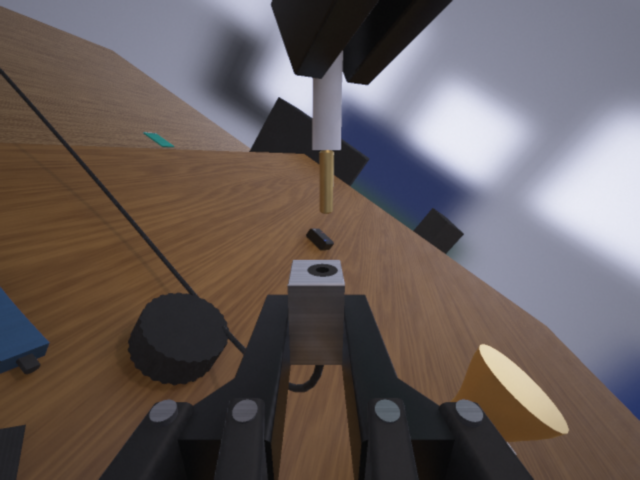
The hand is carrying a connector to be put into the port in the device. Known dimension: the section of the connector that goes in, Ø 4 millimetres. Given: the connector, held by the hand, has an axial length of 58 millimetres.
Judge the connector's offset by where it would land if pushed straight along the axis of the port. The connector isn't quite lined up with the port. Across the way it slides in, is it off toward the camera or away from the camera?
away
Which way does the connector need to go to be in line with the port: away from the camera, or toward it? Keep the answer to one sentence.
It needs to go toward the camera.
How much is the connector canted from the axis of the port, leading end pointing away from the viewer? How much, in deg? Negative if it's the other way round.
-1
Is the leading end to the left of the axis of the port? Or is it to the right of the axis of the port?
Right
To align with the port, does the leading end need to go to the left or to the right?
Left
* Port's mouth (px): (322, 270)
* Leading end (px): (326, 212)
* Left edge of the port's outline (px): (315, 269)
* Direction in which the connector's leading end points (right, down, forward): [0.00, 0.95, 0.31]
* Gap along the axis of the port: 17.6 mm
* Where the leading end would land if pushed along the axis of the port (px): (325, 266)
